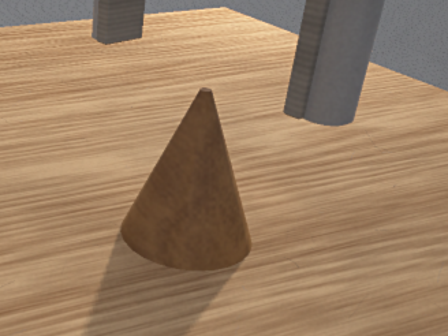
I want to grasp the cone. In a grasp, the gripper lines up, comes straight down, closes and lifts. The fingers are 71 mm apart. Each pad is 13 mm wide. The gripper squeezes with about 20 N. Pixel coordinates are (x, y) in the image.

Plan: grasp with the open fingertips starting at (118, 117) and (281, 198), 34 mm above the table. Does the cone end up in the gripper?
Yes
